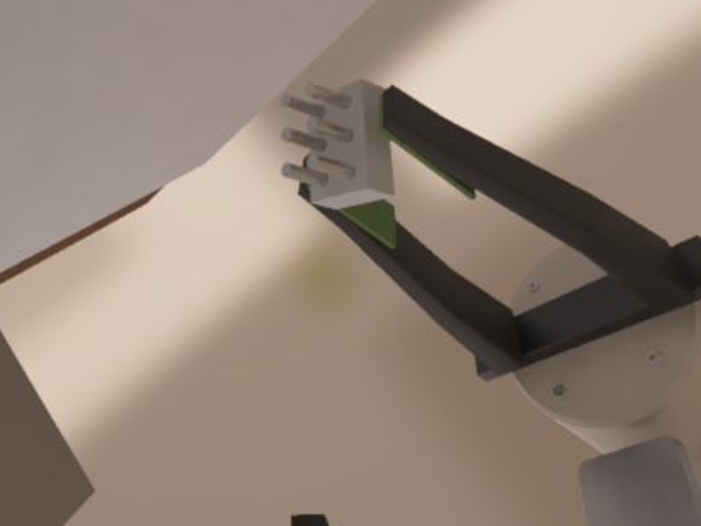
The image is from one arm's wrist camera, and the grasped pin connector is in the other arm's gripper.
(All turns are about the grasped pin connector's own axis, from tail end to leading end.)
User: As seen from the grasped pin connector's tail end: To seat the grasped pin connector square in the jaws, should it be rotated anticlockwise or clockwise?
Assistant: Clockwise
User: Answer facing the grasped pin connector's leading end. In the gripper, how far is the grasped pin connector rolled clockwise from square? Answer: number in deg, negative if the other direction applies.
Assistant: +19
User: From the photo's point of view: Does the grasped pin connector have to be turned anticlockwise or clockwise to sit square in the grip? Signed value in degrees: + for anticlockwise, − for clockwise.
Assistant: +19
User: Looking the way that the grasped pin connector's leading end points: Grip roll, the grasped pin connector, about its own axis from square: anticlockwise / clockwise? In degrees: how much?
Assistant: 19 degrees anticlockwise
